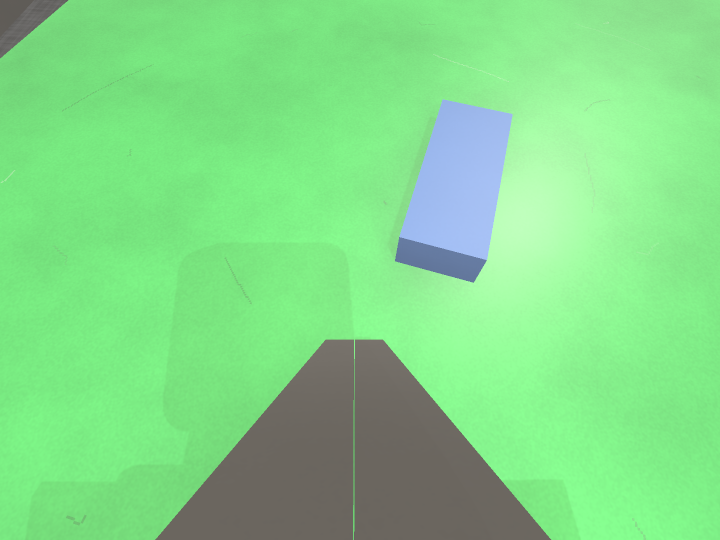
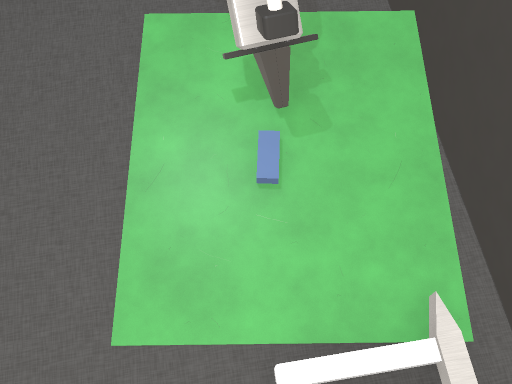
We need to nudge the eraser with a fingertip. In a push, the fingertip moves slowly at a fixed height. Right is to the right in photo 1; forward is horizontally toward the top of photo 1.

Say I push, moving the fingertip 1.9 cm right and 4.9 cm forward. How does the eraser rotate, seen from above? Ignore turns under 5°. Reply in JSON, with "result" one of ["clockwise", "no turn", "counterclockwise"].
{"result": "clockwise"}
